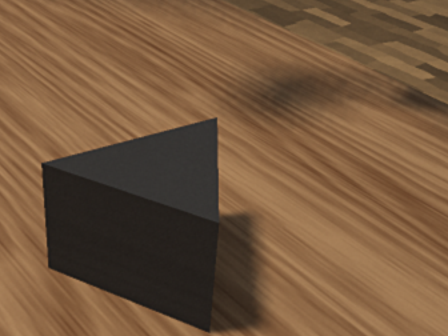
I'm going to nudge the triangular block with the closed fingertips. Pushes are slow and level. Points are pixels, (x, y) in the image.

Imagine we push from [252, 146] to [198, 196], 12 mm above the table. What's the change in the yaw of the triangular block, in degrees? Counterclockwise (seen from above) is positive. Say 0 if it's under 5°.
0
